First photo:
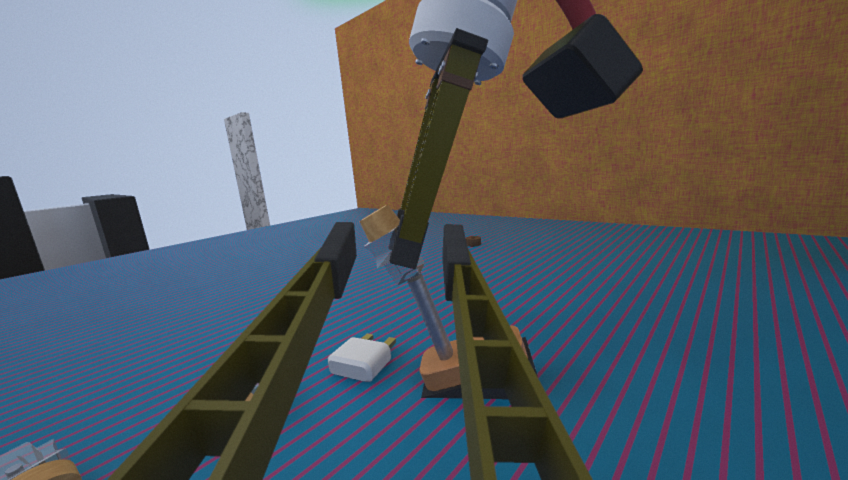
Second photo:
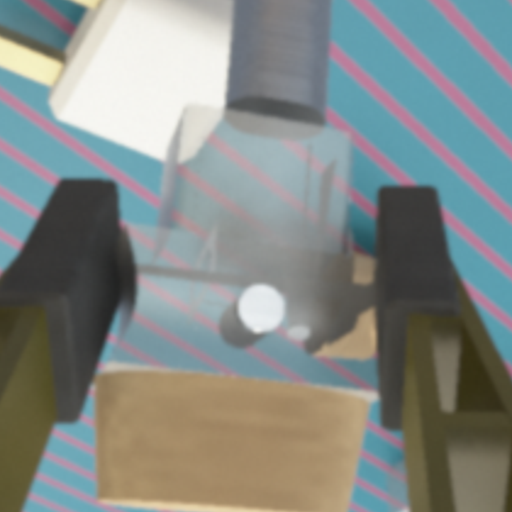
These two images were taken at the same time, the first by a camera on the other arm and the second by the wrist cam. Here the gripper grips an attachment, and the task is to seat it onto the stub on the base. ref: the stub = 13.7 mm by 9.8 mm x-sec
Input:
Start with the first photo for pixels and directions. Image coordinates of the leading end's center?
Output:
(411, 274)
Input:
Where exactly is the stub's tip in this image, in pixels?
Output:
(414, 278)
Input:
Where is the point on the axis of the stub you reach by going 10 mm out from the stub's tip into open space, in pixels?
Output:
(409, 264)
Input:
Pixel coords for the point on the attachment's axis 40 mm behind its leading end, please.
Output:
(379, 222)
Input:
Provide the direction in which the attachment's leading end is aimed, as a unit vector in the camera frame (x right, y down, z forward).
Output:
[0.50, 0.85, 0.16]
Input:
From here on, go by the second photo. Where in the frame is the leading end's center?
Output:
(257, 140)
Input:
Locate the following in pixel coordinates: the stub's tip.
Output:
(274, 119)
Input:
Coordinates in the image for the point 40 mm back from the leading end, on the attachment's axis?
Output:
(229, 450)
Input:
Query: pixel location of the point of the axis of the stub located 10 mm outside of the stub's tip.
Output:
(269, 186)
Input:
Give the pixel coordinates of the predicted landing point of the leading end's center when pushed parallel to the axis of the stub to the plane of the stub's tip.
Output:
(258, 122)
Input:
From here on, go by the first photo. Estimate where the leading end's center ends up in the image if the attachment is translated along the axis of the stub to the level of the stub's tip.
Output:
(413, 277)
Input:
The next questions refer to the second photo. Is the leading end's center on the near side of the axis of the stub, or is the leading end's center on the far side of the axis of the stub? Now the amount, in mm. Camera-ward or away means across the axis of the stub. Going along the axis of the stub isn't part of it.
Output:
far side, 1 mm
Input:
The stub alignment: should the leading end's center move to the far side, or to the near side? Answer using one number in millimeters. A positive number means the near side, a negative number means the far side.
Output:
1
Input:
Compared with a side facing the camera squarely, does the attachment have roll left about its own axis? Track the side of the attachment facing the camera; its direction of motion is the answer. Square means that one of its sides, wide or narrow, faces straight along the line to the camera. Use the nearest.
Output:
no
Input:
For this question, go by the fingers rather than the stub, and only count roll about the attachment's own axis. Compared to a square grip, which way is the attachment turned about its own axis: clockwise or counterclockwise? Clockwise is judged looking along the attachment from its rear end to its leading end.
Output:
clockwise
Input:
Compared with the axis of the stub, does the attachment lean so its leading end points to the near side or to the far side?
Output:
near side
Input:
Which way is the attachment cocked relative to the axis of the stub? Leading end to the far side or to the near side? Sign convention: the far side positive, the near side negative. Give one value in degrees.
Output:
-9
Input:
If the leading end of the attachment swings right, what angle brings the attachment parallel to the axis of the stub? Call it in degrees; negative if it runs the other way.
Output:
-1
